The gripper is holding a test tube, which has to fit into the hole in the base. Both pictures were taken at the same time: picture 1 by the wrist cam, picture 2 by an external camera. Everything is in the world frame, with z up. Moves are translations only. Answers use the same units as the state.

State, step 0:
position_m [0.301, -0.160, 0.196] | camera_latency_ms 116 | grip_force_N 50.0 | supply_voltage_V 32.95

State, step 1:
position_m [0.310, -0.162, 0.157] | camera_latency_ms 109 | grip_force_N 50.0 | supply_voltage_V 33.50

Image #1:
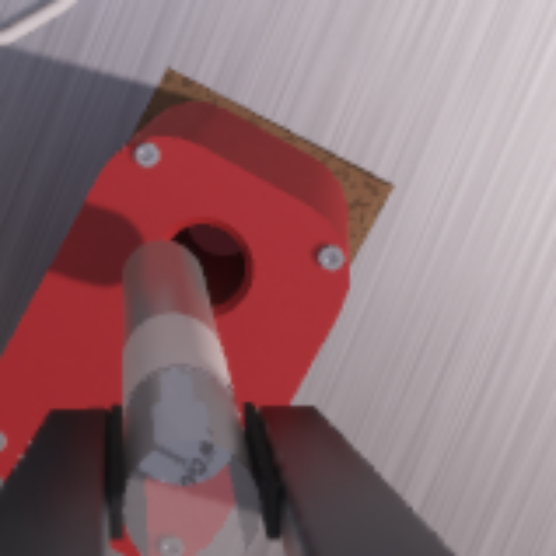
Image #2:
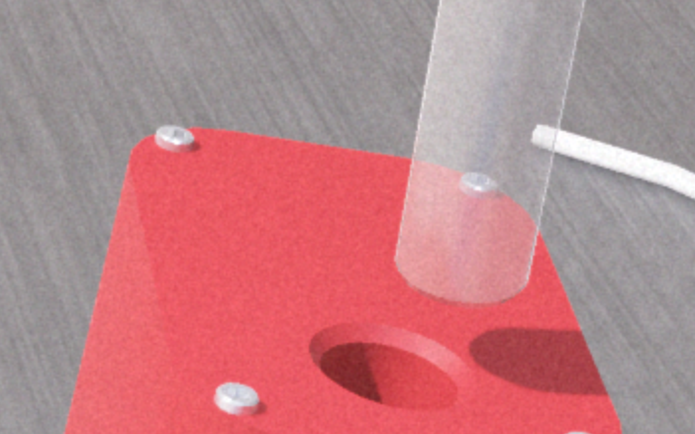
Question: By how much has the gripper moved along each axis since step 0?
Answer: [0.009, -0.002, -0.039]

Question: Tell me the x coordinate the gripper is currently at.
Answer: 0.310 m
